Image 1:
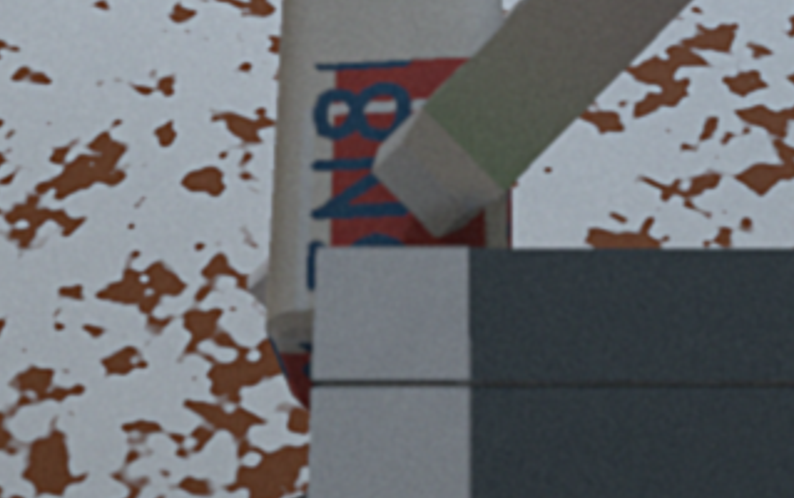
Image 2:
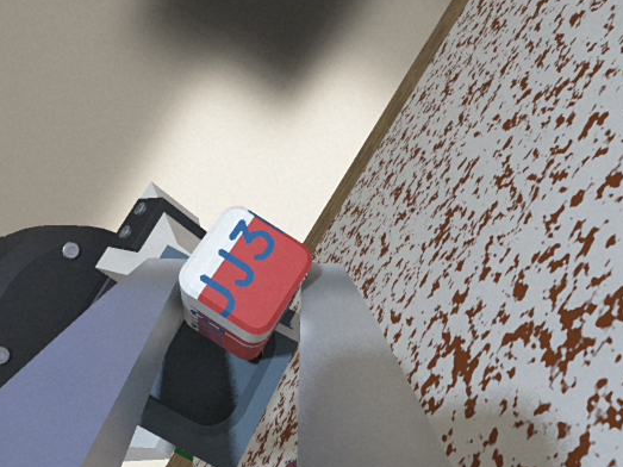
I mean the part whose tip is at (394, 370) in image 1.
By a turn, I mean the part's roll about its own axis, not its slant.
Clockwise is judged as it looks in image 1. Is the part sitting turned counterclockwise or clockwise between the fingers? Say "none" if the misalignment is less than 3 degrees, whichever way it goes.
counterclockwise

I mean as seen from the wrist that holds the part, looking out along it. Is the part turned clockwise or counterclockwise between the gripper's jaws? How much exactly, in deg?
clockwise, 30.0 degrees

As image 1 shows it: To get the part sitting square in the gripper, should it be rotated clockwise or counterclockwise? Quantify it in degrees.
clockwise, 30.0 degrees

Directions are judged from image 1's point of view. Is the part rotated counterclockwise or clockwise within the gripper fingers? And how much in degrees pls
counterclockwise, 30.0 degrees
